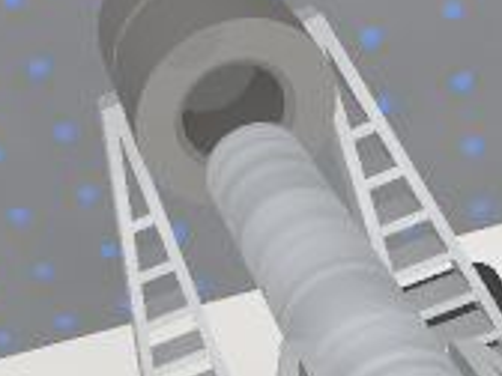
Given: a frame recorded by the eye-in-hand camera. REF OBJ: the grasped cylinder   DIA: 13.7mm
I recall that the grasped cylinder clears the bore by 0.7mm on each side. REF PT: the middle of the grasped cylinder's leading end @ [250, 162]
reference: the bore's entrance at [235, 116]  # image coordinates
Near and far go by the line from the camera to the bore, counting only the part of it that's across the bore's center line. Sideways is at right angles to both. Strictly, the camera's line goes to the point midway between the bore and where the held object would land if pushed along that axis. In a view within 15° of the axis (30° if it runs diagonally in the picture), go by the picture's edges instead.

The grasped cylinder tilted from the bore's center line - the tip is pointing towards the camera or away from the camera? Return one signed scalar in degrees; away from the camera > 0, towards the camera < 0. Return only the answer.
1.6
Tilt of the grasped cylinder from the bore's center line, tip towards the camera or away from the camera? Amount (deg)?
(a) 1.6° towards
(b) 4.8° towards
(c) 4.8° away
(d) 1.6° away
d
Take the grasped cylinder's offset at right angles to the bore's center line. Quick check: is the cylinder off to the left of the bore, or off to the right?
It's off to the left.
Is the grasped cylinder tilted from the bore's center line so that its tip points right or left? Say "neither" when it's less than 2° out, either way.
neither
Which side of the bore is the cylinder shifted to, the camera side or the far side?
The far side, 2 mm.
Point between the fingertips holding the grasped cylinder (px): [375, 366]
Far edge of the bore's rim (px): [257, 154]
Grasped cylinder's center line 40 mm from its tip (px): [345, 319]
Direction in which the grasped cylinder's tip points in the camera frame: [-0.08, -0.57, 0.82]
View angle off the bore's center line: 30.1°
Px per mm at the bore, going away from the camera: 6.0
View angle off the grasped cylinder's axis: 30.7°
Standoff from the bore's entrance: 0.009 m
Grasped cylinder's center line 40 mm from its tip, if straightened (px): [342, 329]
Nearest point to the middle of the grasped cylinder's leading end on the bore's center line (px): [252, 145]
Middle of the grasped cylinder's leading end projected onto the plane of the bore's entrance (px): [234, 132]
